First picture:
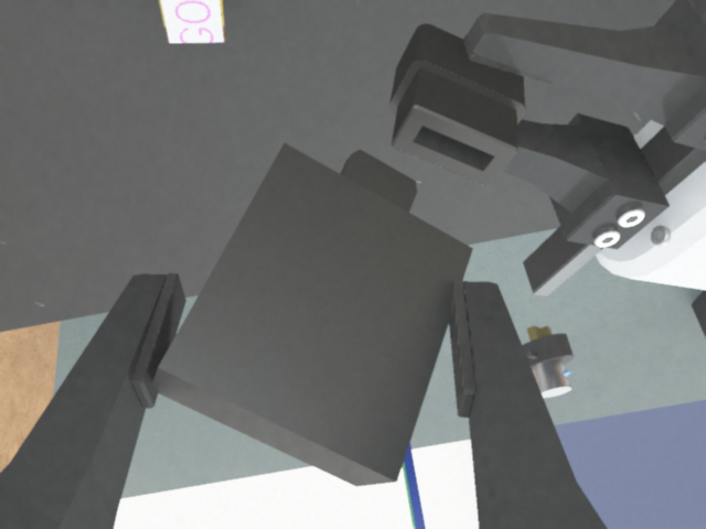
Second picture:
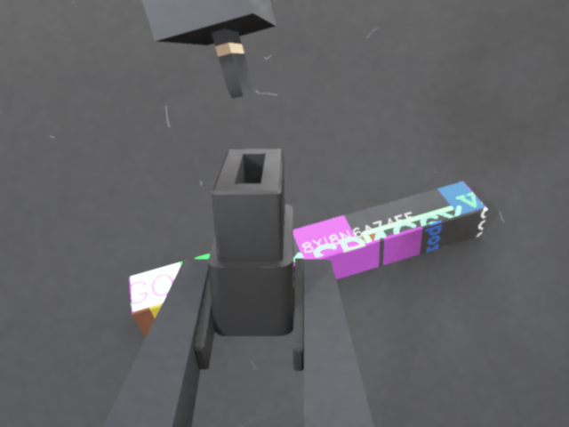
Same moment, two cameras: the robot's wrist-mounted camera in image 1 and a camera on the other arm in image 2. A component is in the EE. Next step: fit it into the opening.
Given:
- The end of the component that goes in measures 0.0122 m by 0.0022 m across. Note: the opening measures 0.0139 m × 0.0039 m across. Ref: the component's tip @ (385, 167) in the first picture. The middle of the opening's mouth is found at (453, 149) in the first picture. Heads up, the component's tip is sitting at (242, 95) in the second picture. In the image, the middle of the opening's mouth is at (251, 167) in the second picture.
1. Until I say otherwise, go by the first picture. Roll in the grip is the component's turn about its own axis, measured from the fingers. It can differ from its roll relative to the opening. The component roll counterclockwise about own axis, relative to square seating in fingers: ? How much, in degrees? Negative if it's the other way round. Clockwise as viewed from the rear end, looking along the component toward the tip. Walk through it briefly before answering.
Across its tip, its midline runs from (357, 152) to (413, 183)
Square in the fingers, that would run from (355, 159) to (416, 176)
So it's rolled about 23° clockwise
So: -23
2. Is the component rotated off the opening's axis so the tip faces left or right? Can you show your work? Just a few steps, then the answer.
Tip at (385, 167)
30 mm back along its center line: (315, 326)
If it were straight, that would be at (360, 318)
The difference has a component of 47.3 px left
At about 7.38 px/mm, that's 47.3 / 7.38 = 6.4 mm
Its rear end leans asin(6.4 / 30) = 12° that way, so its tip points right
So: Right
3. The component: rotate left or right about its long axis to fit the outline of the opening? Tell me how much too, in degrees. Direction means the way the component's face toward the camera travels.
Left, 3°
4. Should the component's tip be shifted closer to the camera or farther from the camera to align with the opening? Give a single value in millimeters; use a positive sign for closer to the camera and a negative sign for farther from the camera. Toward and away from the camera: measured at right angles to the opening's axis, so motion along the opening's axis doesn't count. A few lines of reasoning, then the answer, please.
The first picture: tip at (385, 167), opening at (453, 149)
The second picture: tip at (242, 95), opening at (251, 167)
Let g be the gap along the axis, d the offset away from the first picture's camera, and s the offset to the right in the first picture
s ≈ -10.9 mm
In the first picture it looks 3.3 mm out along the axis: 0.63 g + 0.78 d + 0.06 s = 3.3
In the second picture it looks 12.3 mm out along the axis: 0.94 g - 0.09 d - 0.32 s = 12.3
Solving: g = 9.2 mm, d = -2.3 mm
So: -2.3
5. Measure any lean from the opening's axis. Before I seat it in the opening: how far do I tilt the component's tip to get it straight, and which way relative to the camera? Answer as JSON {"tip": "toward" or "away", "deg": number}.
{"tip": "away", "deg": 10}
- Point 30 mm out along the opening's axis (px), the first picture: (445, 284)
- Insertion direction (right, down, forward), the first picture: [0.14, -0.76, 0.64]
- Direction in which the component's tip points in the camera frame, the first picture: [0.35, -0.81, 0.47]
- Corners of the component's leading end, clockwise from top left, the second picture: (232, 98), (242, 94), (252, 91), (243, 96)
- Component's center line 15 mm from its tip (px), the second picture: (217, 3)
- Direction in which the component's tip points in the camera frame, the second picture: [0.25, 0.93, 0.27]
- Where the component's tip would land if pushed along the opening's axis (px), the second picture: (245, 146)
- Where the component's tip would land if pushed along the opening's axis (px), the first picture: (391, 132)
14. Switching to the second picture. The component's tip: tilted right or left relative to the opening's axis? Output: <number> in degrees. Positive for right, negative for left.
12
